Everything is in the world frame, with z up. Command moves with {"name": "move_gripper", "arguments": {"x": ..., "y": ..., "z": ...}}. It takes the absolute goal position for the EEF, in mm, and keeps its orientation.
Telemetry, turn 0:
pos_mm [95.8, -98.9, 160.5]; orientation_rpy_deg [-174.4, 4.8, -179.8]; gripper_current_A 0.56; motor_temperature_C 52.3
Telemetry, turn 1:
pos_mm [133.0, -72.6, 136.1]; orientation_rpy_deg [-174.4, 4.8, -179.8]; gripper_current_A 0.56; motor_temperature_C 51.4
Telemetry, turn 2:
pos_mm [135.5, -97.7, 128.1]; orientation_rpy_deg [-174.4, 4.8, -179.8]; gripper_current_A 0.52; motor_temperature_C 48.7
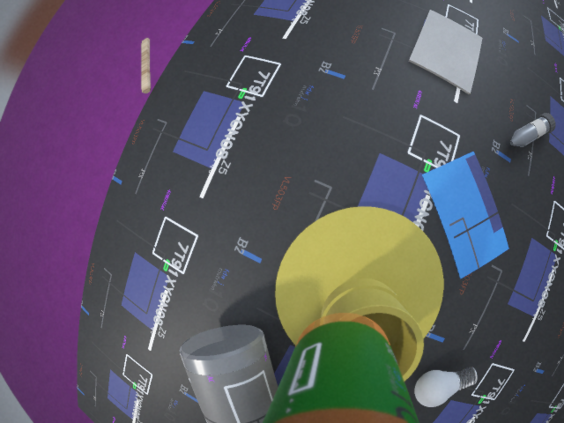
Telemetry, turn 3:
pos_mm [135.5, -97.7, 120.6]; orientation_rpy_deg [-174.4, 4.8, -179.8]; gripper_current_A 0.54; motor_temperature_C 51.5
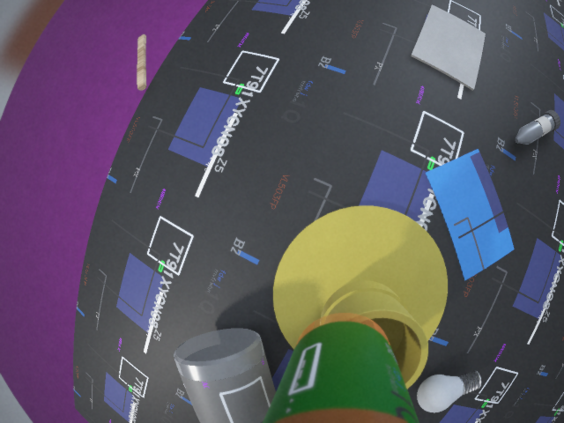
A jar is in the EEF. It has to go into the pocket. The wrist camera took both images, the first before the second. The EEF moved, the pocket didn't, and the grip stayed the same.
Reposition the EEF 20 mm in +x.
{"name": "move_gripper", "arguments": {"x": 155.5, "y": -97.7, "z": 120.6}}
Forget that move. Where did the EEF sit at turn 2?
[135.5, -97.7, 128.1]
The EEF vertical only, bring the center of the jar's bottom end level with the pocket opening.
{"name": "move_gripper", "arguments": {"x": 135.5, "y": -97.7, "z": 119.7}}
